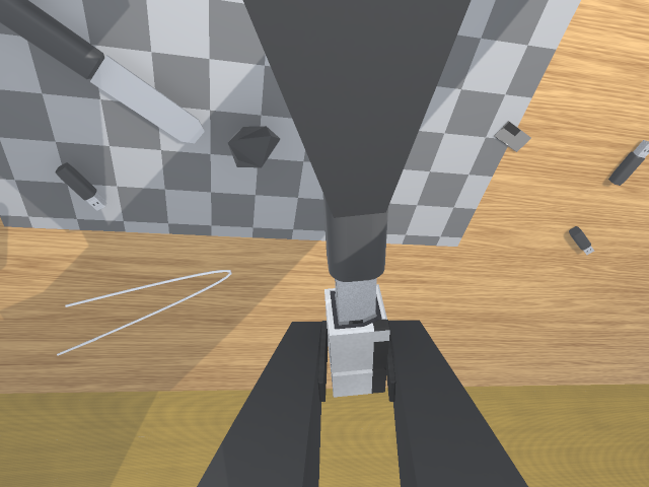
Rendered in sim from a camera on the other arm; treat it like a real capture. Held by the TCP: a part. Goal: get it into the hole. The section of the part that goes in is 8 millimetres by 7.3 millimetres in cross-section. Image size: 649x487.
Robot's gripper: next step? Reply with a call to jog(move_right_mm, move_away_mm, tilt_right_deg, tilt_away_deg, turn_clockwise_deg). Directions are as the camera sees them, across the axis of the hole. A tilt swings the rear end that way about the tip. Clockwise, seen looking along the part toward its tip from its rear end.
jog(0.1, 0.0, 0, 0, 0)
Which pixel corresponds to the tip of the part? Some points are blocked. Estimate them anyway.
(355, 305)
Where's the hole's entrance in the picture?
(355, 307)
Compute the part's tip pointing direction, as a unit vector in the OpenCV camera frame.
[0.05, 0.76, 0.64]
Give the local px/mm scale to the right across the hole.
4.9
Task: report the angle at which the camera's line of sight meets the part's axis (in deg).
42
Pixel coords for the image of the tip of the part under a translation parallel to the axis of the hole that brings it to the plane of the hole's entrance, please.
(355, 307)
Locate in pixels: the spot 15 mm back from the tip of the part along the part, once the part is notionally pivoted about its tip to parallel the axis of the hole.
(355, 250)
